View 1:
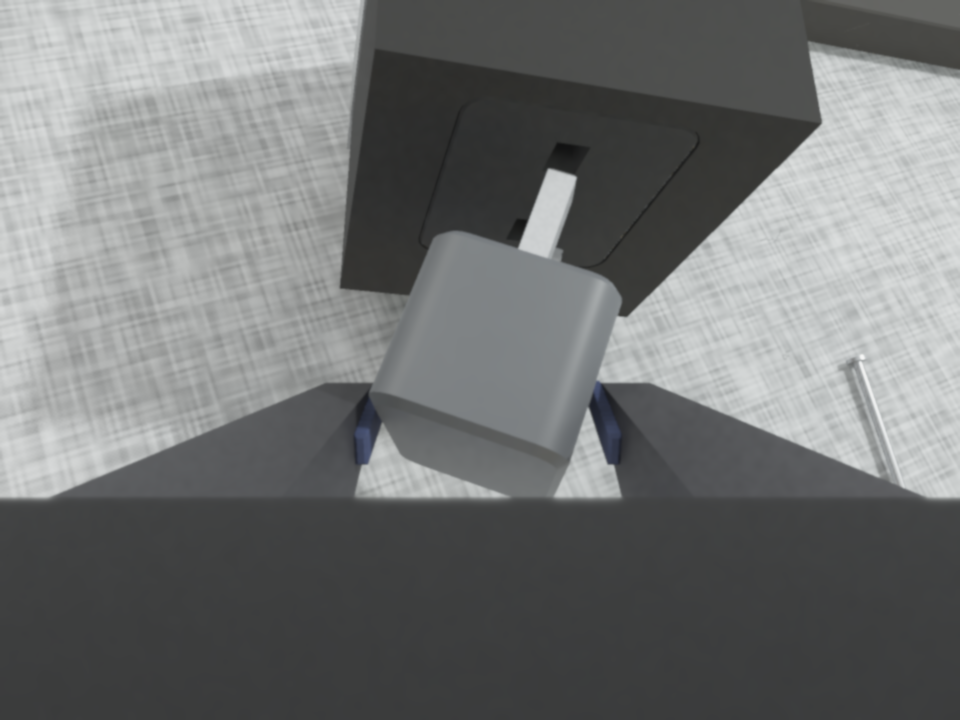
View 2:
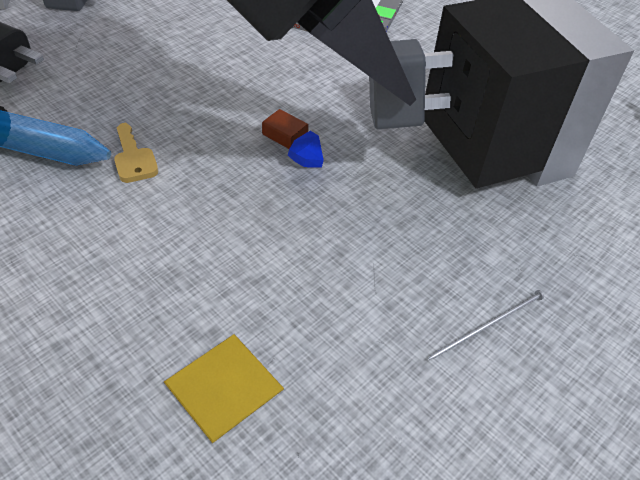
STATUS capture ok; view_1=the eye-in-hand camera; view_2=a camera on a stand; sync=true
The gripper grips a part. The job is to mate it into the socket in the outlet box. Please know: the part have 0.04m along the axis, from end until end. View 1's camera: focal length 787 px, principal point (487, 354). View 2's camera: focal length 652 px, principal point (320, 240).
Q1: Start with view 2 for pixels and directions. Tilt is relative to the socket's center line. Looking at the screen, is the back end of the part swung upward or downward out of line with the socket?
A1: upward

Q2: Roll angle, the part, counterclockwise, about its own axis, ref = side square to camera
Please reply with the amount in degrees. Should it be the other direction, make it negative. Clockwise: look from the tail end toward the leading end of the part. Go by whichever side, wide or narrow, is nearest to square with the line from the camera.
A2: -25

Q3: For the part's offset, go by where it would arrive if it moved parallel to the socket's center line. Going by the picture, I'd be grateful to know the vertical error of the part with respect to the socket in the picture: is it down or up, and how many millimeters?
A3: Up, 4.3 mm

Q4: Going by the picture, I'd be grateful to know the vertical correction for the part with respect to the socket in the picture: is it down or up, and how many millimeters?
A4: Down, 4.3 mm

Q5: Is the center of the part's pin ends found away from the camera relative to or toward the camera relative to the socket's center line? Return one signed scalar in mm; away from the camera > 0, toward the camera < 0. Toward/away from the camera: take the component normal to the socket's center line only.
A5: -3.6

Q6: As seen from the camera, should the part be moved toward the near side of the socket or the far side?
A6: far

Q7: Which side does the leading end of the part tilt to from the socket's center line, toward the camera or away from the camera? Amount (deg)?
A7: 18° toward

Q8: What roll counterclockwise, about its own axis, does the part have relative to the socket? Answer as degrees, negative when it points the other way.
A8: +13
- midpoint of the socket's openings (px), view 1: (544, 197)
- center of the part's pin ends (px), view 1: (555, 220)
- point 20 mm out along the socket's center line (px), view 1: (547, 309)
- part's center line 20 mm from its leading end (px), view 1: (513, 335)
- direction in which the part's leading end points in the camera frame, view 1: [0.33, -0.89, 0.30]
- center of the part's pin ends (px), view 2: (451, 79)
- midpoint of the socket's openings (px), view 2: (462, 86)
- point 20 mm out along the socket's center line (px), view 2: (427, 94)
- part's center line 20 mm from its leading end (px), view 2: (411, 83)
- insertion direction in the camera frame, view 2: [0.93, -0.25, 0.28]
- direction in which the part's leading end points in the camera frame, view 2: [1.00, -0.09, -0.01]
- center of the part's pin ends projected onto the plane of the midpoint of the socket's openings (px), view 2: (464, 77)
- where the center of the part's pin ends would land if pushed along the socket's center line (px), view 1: (554, 178)
